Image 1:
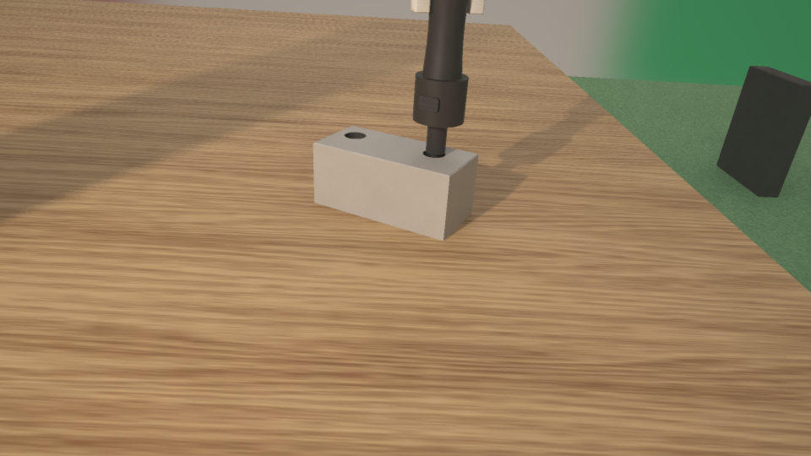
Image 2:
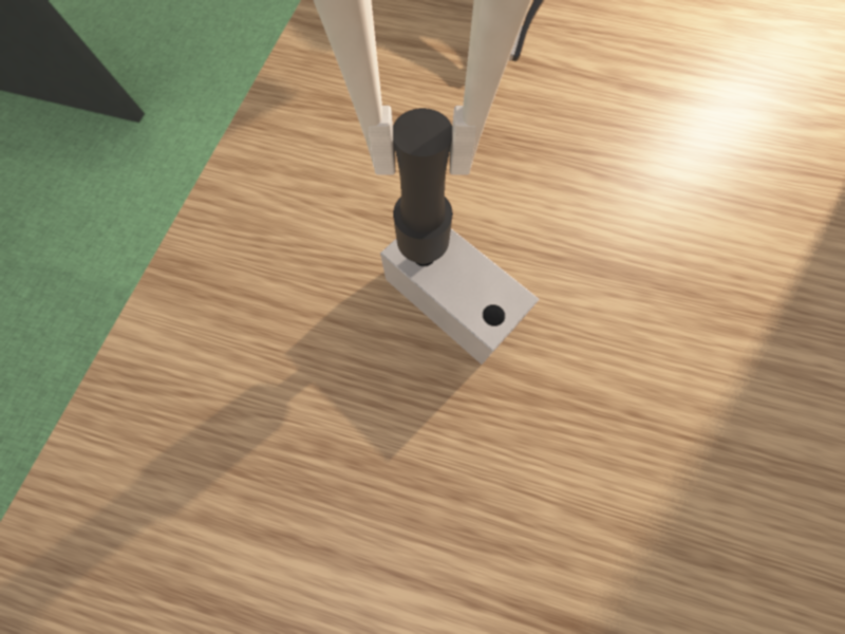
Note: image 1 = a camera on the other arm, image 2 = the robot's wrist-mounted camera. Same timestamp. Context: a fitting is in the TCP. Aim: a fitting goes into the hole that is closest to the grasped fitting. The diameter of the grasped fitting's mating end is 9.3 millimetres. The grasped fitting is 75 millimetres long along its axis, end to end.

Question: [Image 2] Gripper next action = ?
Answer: Shift the fitting 1 mm right. Then push it straight in.
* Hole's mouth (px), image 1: [434, 153]
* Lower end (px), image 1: [435, 151]
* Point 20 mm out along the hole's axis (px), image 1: [437, 112]
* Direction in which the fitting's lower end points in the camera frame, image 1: [-0.06, 0.88, 0.46]
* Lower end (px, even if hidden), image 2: [423, 256]
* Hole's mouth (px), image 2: [424, 256]
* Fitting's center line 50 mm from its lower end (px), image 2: [422, 189]
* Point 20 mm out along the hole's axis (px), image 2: [424, 235]
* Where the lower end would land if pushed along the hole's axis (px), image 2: [423, 257]
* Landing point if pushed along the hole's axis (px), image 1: [435, 153]
